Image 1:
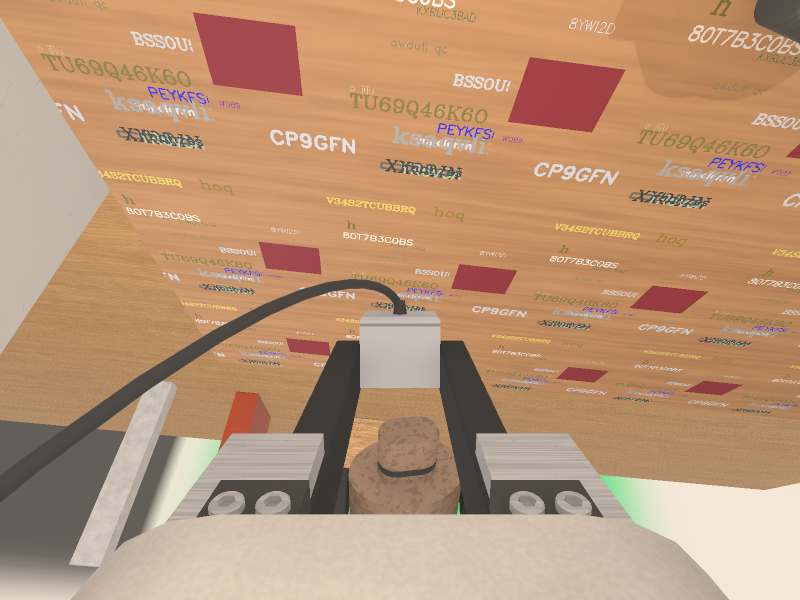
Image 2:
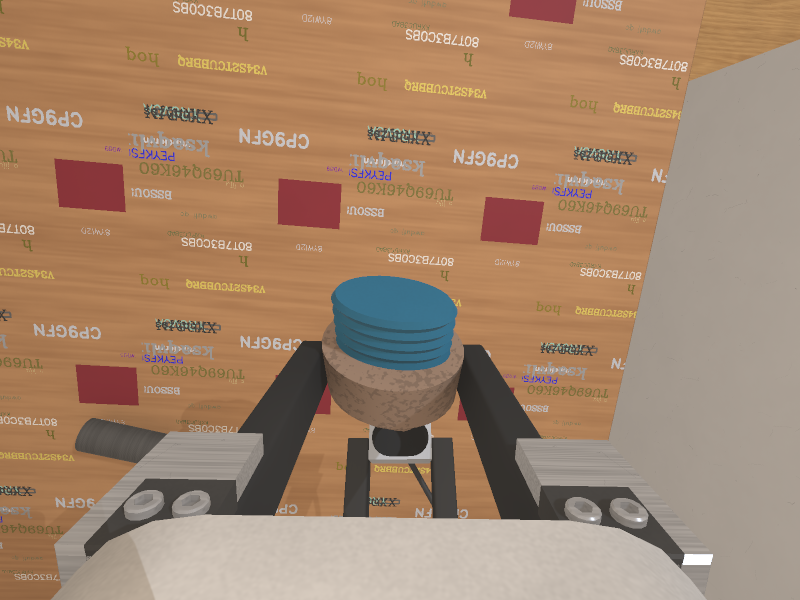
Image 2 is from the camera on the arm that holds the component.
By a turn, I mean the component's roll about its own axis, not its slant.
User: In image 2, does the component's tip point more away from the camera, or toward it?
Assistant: away

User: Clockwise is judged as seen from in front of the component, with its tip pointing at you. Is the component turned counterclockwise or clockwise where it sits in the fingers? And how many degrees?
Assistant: 10° counterclockwise

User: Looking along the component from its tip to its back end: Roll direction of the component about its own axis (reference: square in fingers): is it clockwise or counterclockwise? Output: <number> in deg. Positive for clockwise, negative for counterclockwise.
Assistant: -10

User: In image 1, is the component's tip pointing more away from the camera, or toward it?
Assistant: toward

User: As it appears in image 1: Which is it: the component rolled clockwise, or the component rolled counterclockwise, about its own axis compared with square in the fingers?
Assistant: counterclockwise
